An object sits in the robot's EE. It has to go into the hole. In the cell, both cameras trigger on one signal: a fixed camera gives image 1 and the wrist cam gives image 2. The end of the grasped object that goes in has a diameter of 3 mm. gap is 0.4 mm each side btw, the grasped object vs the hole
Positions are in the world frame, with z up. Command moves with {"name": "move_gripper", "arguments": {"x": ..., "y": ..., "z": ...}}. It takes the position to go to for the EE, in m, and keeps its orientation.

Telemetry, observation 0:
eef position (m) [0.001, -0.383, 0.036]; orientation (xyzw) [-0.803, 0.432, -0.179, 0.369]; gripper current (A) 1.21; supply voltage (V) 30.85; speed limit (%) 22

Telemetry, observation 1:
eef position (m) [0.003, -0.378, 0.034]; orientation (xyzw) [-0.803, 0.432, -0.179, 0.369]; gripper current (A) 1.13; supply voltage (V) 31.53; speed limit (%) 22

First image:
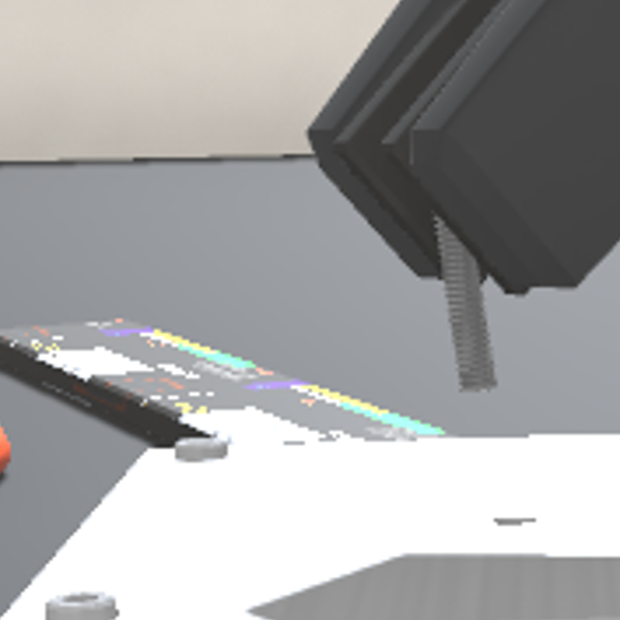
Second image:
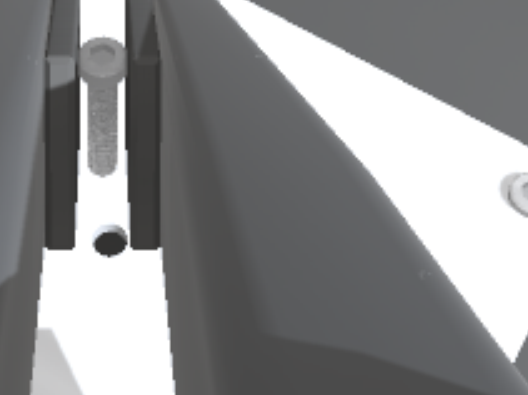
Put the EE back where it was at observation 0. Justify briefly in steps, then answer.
Now at [0.003, -0.378, 0.034]
Move by [-0.002, -0.005, 0.002]
x: 0.003 - 0.002 = 0.001
y: -0.378 - 0.005 = -0.383
z: 0.034 + 0.002 = 0.036
=> {"name": "move_gripper", "arguments": {"x": 0.001, "y": -0.383, "z": 0.036}}
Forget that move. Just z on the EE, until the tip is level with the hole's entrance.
{"name": "move_gripper", "arguments": {"x": 0.003, "y": -0.378, "z": 0.023}}
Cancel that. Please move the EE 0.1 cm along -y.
{"name": "move_gripper", "arguments": {"x": 0.003, "y": -0.379, "z": 0.034}}
